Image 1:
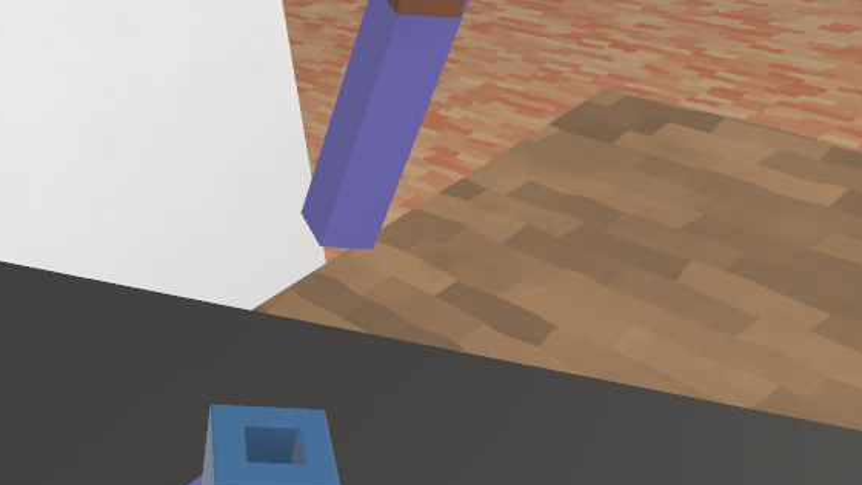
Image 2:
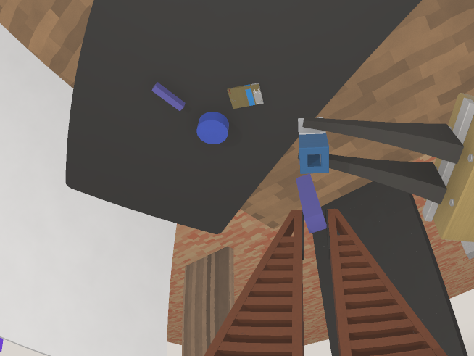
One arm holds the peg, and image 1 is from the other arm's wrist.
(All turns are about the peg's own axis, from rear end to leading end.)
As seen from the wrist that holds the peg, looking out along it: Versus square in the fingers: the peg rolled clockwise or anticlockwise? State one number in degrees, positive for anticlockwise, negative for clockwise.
14
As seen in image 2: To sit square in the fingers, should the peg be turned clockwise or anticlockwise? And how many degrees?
Clockwise, 14°
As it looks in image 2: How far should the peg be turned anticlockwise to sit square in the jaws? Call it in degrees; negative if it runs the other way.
-14
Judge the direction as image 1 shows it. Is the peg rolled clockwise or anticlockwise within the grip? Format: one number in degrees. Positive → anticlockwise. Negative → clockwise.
14
